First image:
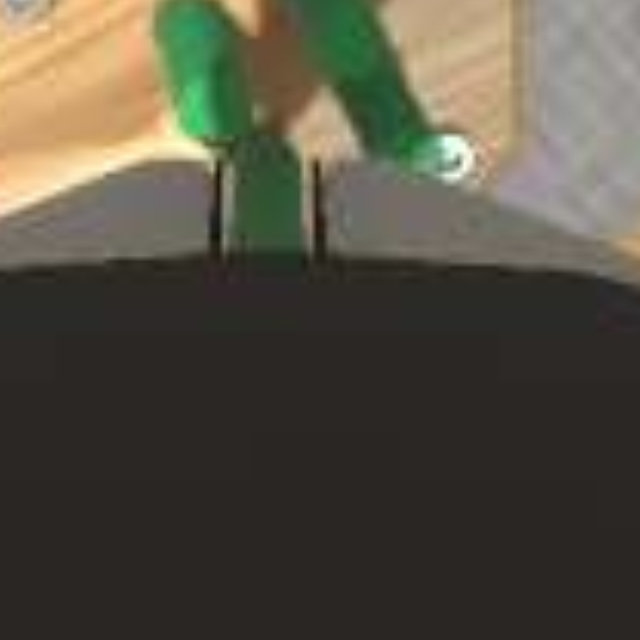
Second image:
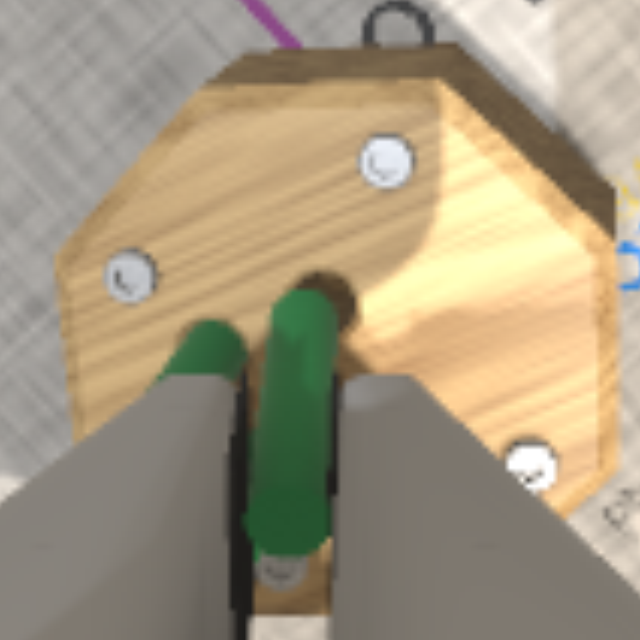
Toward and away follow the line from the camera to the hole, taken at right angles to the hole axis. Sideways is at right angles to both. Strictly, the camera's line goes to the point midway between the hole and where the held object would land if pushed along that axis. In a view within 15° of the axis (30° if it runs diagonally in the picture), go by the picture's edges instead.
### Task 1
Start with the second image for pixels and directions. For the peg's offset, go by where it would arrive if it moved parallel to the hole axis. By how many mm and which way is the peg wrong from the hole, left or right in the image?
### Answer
0.9 mm left

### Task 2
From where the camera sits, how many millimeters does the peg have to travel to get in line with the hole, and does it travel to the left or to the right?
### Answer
0.9 mm, to the right

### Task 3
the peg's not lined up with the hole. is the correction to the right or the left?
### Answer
to the right

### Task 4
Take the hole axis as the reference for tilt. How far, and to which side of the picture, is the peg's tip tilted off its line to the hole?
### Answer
9° to the left

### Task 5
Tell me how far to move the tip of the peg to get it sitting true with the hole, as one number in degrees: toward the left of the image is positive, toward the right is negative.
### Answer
-9°

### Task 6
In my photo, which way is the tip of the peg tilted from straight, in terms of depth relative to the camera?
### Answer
Toward the camera
